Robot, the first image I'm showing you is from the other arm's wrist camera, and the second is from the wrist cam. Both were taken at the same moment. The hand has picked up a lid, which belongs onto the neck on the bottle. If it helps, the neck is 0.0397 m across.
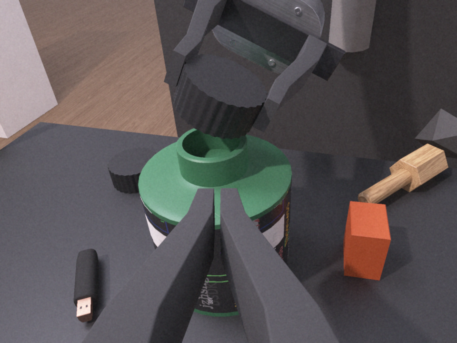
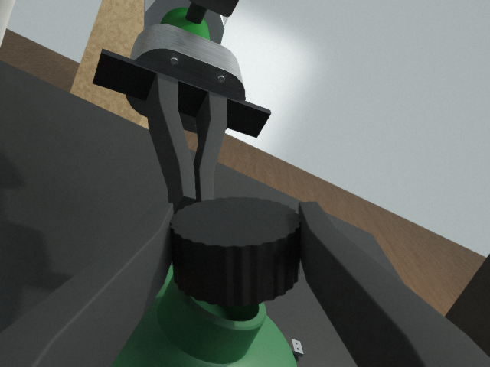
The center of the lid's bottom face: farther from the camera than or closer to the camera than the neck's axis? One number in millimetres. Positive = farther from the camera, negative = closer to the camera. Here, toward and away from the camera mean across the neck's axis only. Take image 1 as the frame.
7.1
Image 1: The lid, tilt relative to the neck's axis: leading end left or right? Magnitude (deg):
24.2° left
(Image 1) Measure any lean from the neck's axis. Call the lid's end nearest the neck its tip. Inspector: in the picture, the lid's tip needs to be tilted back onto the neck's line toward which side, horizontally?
Right
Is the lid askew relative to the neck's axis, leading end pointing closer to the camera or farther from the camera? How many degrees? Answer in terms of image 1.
9.8° farther
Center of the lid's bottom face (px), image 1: [213, 110]
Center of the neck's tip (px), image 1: [211, 141]
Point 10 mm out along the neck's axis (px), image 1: [209, 125]
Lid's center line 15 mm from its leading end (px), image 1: [223, 88]
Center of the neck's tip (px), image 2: [221, 291]
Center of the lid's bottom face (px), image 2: [236, 270]
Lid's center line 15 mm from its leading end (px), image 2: [235, 232]
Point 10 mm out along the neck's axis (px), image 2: [232, 270]
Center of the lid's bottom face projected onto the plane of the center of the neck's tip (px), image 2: [219, 302]
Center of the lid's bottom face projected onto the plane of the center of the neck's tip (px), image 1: [216, 134]
